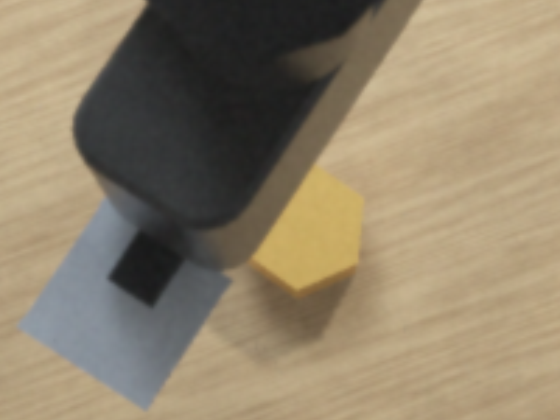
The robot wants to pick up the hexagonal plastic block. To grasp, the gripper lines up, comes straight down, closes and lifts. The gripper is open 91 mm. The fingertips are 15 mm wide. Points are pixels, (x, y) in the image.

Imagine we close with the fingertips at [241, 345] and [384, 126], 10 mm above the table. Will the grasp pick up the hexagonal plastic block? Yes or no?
Yes
